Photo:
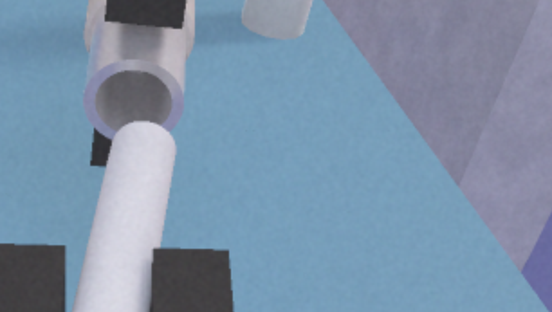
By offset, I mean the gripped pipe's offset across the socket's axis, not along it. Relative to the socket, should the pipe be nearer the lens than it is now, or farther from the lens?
Nearer
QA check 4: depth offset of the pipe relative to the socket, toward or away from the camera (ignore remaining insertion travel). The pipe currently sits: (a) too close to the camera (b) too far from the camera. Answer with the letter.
b
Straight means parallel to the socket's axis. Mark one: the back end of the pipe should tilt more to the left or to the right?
right
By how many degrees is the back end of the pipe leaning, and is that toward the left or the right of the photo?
5°, toward the left.
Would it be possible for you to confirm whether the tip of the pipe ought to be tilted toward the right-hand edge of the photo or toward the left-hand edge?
It ought to be tilted toward the left-hand edge.
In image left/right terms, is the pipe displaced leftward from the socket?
No
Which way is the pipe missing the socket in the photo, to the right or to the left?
It's missing it to the right.
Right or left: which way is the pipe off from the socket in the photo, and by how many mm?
Right, 2.2 mm
